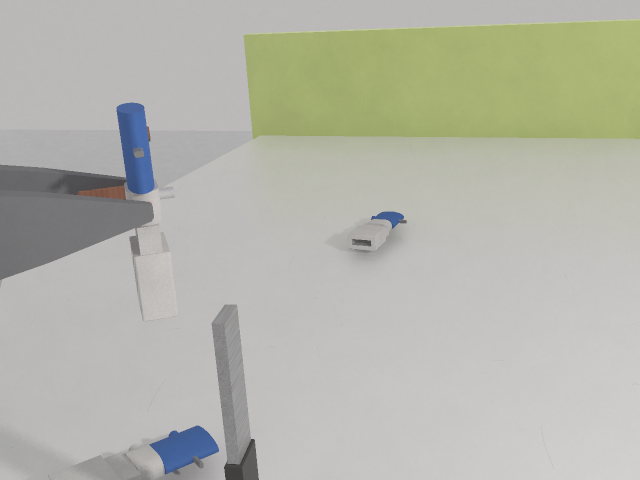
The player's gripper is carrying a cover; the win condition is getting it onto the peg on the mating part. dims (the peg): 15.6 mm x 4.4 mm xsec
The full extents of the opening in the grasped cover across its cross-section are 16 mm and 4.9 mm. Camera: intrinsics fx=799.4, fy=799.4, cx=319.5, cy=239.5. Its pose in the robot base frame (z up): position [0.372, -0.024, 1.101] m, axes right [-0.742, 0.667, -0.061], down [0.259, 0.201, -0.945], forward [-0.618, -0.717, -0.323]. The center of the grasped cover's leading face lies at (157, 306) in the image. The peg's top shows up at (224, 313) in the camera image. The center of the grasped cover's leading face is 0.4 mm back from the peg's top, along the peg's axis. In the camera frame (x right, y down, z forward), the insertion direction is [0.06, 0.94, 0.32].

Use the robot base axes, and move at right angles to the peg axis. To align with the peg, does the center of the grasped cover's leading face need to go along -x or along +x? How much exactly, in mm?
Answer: 12.6 mm -x
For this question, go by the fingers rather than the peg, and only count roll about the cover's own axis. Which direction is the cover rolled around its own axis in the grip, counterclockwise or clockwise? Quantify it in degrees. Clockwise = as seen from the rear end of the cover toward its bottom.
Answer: 0°
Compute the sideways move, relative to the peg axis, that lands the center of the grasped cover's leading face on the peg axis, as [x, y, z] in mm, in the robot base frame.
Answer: [-12.6, 22.5, 0.0]
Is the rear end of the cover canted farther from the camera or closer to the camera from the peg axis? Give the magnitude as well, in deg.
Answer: 0°
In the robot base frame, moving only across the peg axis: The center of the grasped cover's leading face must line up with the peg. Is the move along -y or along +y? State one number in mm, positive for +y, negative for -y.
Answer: 22.5
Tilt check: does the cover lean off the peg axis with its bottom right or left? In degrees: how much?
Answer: 0°
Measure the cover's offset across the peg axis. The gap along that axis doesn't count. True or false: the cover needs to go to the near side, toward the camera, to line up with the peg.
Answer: True
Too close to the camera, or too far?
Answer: Too far.
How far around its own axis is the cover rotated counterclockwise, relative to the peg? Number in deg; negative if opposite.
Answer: 26
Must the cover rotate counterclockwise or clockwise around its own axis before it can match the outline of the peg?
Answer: clockwise
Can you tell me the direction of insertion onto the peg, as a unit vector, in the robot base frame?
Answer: [0.00, 0.00, -1.00]
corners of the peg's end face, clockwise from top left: (224, 304), (237, 304), (224, 323), (211, 323)
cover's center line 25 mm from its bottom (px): (148, 239)
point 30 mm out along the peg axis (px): (215, 229)
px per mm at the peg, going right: 3.0
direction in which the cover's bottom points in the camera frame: [0.06, 0.94, 0.32]
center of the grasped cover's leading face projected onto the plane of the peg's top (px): (157, 307)
